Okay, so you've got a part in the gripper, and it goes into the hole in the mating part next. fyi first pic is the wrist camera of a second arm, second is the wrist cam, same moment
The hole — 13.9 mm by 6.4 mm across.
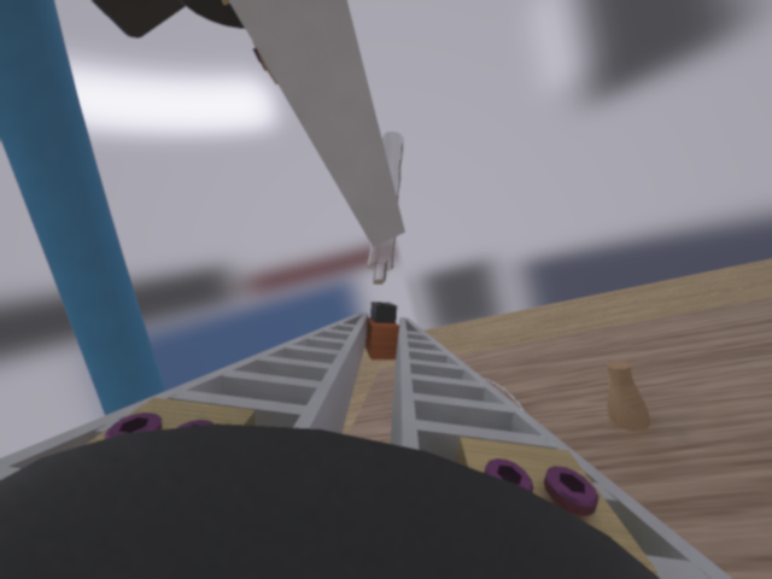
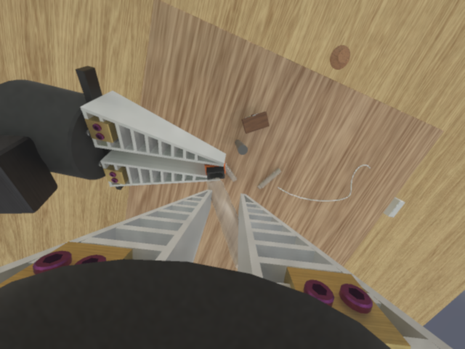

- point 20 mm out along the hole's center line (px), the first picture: [386, 260]

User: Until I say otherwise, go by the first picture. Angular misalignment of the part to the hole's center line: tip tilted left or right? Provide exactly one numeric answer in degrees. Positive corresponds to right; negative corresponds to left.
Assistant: -1
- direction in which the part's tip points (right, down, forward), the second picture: [-0.35, -0.67, 0.66]
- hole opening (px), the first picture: [383, 303]

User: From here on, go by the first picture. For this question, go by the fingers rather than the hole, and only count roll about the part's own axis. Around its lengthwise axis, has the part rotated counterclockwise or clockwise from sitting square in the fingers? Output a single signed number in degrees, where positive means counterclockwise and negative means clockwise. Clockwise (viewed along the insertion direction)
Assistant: 4
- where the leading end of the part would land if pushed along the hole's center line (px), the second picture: [212, 173]

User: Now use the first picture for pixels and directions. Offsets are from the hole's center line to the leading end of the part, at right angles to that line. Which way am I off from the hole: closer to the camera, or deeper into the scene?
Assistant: Closer to the camera.

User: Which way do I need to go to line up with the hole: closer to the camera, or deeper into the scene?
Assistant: Deeper into the scene.
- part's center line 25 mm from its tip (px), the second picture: [221, 202]
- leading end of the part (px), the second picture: [213, 180]
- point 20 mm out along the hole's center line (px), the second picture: [217, 191]
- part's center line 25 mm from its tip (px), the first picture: [383, 230]
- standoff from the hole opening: 9.6 mm
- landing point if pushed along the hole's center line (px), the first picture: [377, 303]
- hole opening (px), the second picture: [215, 175]

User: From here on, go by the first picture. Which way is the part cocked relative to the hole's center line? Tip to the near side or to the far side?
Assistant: near side

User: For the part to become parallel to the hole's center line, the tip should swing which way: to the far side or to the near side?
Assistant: far side

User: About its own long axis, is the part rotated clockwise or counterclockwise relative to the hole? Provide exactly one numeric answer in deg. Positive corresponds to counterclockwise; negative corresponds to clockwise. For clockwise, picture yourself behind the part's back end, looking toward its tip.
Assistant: 0

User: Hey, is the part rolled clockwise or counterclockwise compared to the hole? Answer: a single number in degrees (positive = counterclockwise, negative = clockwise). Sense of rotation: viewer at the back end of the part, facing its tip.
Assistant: 0
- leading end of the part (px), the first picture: [378, 282]
